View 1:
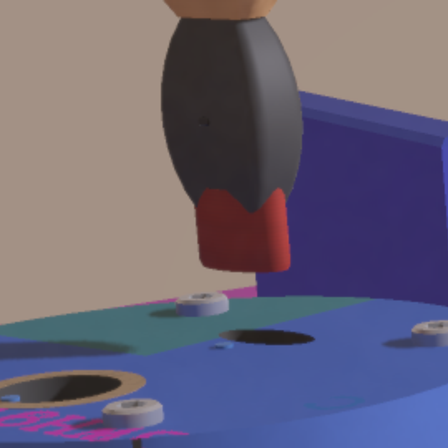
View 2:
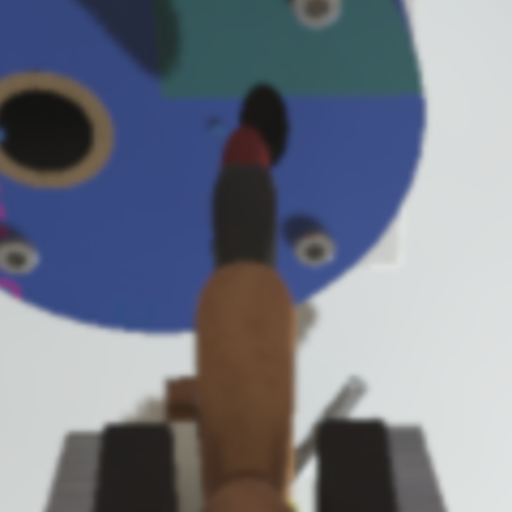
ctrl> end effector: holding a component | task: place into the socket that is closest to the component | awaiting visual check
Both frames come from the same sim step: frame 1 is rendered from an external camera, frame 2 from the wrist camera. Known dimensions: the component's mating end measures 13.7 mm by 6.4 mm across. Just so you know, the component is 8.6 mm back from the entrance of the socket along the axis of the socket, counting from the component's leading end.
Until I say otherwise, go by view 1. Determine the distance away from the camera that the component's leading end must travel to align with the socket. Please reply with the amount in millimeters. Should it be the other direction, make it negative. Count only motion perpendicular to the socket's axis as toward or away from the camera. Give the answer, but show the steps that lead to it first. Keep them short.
View 1: tip at (245, 266), socket at (266, 336)
View 2: tip at (244, 167), socket at (264, 127)
Let g be the gap along the axis, d the offset away from view 1's camera, and s the offset to the right in view 1
s ≈ -1.7 mm
In view 1 it looks 8.0 mm out along the axis: 0.98 g + 0.19 d = 8.0
In view 2 it looks 5.1 mm out along the axis: 0.54 g - 0.63 d + 0.56 s = 5.1
Solving: g = 8.6 mm, d = -2.2 mm
So: 2.2
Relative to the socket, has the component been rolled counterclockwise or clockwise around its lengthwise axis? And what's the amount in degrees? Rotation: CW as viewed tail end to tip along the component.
1 degree clockwise
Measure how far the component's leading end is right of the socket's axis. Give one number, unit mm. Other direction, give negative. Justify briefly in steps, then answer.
Tip at (245, 266), socket at (266, 336)
Gap along the axis ≈ 8.6 mm
Pushed straight in, it lands at (251, 341)
Its miss has a component of 15.0 px left
Scale that way ≈ 8.98 px/mm
Offset = 15.0 / 8.98 = 1.7 mm
So: -1.7
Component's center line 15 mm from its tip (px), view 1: (232, 132)
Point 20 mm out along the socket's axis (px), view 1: (251, 160)
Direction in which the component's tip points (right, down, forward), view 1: [0.06, 0.97, 0.23]
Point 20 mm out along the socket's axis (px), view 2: (267, 216)
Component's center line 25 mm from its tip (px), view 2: (245, 290)
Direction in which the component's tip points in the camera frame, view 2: [-0.07, -0.65, 0.75]
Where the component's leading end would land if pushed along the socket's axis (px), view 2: (244, 131)
